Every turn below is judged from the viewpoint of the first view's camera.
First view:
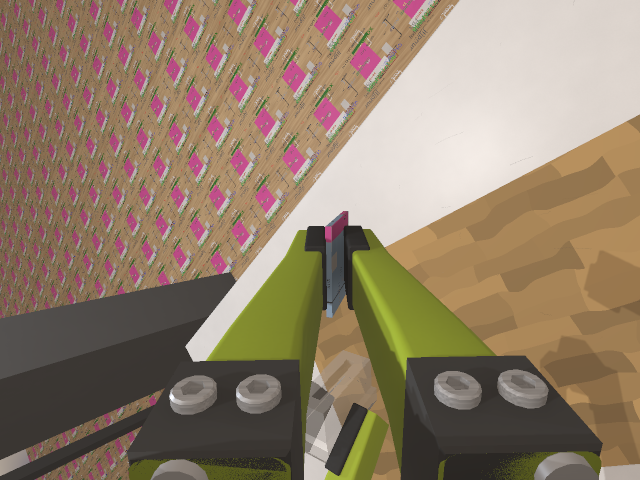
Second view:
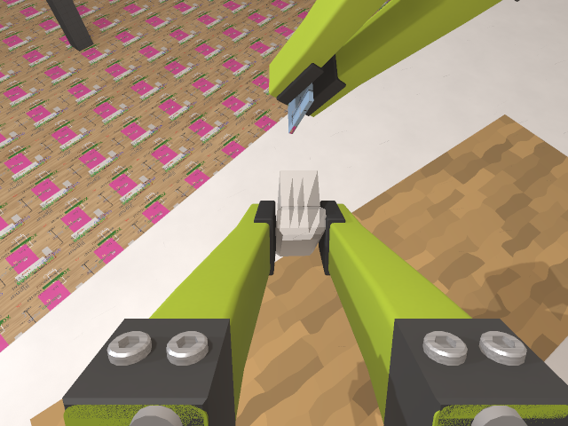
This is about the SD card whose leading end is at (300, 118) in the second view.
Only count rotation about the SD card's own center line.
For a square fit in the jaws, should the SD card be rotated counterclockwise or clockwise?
Counterclockwise

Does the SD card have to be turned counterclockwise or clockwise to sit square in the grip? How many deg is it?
Counterclockwise, 17°
